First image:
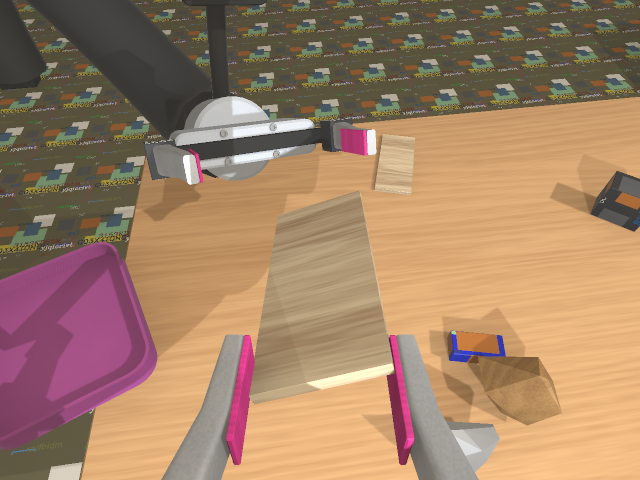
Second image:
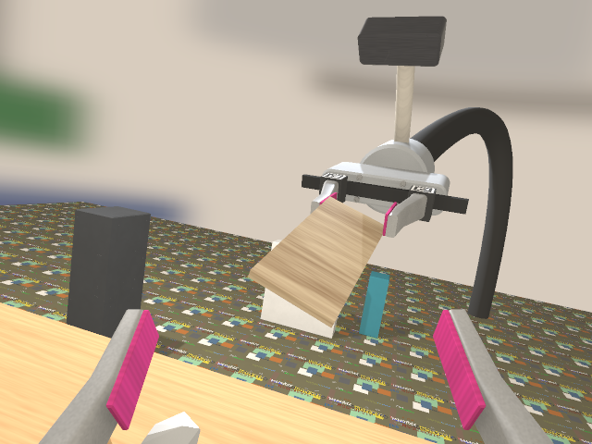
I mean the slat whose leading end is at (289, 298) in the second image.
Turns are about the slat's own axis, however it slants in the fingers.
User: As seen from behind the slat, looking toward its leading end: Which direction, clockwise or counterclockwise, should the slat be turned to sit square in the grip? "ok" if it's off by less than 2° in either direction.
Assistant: Clockwise
